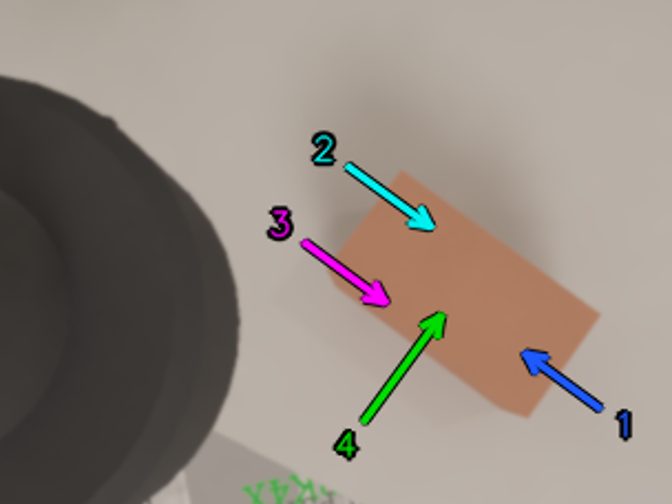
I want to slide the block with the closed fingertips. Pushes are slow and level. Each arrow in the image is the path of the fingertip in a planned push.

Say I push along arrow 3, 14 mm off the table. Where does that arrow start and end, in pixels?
From (305, 243) to (384, 302)

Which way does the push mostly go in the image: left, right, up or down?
right

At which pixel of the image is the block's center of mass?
(455, 299)

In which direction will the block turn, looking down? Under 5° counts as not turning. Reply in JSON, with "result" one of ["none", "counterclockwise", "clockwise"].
{"result": "counterclockwise"}
